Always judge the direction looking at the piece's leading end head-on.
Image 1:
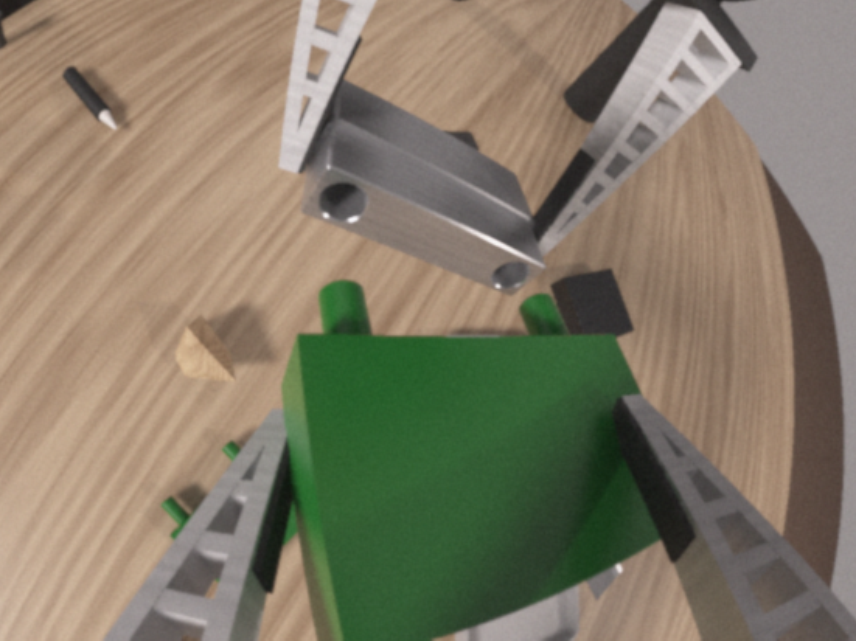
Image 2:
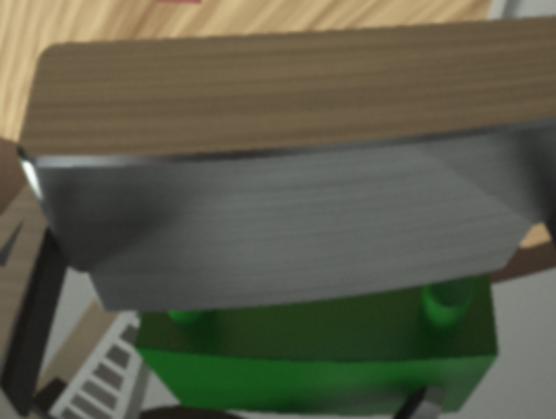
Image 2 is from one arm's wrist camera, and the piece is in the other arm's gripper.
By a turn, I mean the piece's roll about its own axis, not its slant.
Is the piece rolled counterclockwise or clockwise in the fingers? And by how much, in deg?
22.4° counterclockwise
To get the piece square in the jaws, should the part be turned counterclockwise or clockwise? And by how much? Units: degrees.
22.4° clockwise
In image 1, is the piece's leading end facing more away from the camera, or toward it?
Away
